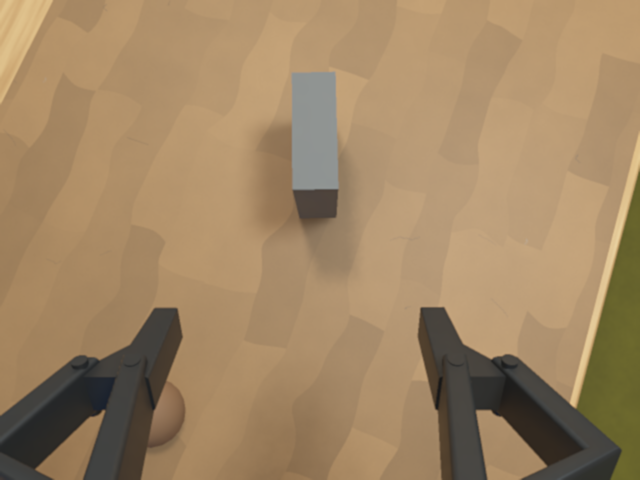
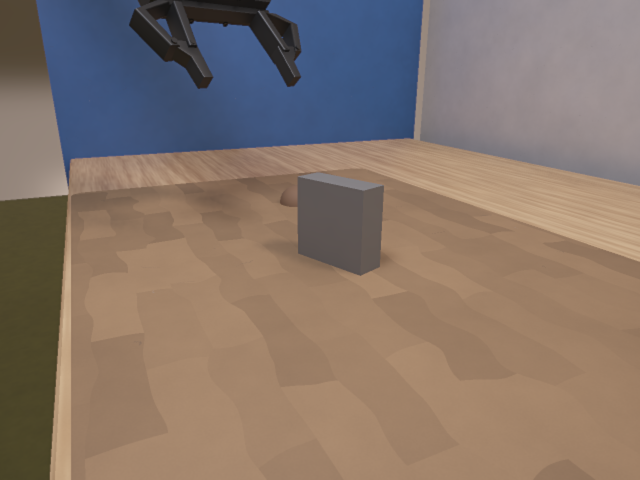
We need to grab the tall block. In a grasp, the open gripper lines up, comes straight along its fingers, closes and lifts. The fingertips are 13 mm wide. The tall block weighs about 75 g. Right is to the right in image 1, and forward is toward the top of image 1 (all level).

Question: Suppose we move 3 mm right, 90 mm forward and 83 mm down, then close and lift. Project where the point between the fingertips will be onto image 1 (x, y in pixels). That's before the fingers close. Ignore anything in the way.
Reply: (315, 157)

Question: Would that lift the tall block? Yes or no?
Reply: Yes

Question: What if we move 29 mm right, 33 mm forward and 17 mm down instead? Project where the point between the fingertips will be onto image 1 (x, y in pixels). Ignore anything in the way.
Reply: (378, 236)

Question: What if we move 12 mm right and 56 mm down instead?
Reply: (332, 327)
